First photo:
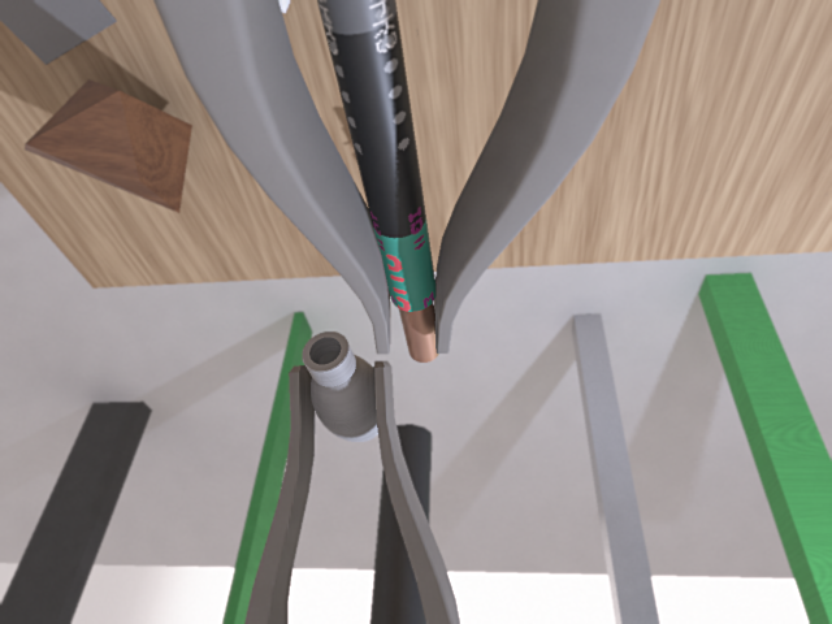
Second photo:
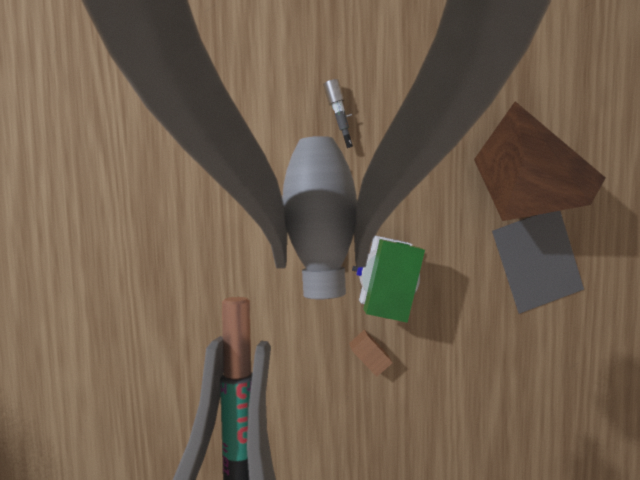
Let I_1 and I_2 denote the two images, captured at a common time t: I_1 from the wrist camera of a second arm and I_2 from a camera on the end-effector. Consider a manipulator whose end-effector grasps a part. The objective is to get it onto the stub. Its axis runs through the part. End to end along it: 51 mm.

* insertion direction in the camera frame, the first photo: [-0.12, -0.60, -0.80]
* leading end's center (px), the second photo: x=324, y=295
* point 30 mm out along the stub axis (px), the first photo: x=434, y=401

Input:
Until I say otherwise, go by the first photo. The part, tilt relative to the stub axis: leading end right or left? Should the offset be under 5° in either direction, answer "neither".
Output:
neither
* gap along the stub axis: 0 mm
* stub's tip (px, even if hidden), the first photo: x=424, y=350
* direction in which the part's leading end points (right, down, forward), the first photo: [-0.16, -0.59, -0.79]
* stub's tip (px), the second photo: x=235, y=298
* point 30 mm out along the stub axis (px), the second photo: x=233, y=205
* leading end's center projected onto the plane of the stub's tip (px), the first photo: x=324, y=349

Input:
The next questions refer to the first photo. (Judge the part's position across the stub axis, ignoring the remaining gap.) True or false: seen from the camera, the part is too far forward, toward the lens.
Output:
False

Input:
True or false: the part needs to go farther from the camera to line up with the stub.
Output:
False
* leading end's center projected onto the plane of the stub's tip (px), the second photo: x=324, y=296
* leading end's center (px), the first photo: x=325, y=350
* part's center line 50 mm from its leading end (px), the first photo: x=365, y=425
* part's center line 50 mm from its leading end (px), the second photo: x=316, y=141
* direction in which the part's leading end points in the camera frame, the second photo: [0.06, 1.00, 0.06]

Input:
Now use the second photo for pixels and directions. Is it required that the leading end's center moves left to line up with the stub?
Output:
yes

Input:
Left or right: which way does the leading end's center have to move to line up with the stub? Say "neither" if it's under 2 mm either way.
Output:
left
